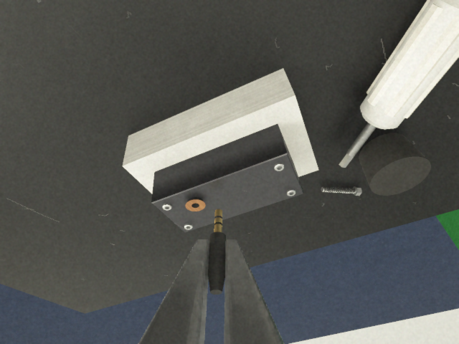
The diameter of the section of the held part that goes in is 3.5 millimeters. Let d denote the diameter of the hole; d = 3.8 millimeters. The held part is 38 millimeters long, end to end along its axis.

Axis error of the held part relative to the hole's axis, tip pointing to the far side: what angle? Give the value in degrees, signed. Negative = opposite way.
1.6

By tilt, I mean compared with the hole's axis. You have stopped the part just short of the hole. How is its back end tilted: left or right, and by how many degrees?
Left, 5.5°

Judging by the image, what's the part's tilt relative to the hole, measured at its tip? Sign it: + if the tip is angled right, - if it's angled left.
5.5°

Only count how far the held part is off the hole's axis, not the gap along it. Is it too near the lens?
Yes

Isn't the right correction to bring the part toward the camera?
No
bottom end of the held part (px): (218,210)
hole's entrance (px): (195,205)
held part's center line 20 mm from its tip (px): (217,248)
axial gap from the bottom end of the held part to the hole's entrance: 5.5 mm
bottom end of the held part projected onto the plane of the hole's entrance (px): (217,201)
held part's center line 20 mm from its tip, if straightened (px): (222,249)
